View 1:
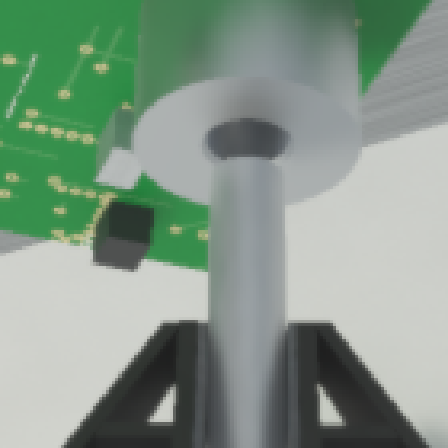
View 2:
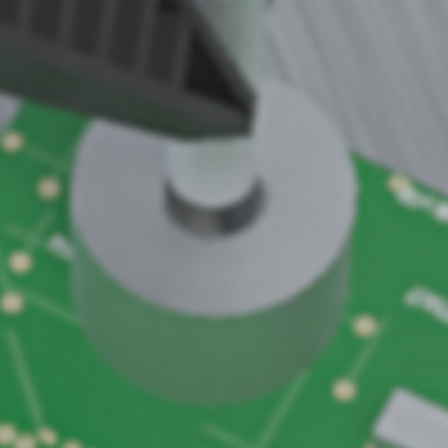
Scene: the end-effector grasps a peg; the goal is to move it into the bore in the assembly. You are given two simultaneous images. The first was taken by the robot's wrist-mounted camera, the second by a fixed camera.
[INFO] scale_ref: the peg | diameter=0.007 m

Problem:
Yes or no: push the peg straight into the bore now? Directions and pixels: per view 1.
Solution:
Yes. It's lined up and straight, so push it straight in.
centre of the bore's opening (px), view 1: x=247, y=146
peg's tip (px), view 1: x=247, y=174
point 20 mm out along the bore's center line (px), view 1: x=246, y=331
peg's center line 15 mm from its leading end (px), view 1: x=247, y=313
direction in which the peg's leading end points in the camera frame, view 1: [0.00, -0.81, 0.58]
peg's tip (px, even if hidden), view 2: x=212, y=168
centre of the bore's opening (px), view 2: x=213, y=189
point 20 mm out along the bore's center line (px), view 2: x=219, y=61
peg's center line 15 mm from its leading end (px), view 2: x=216, y=71
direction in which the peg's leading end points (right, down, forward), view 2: [0.00, 0.48, 0.88]
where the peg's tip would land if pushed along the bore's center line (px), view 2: x=211, y=188
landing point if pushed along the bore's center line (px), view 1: x=247, y=145
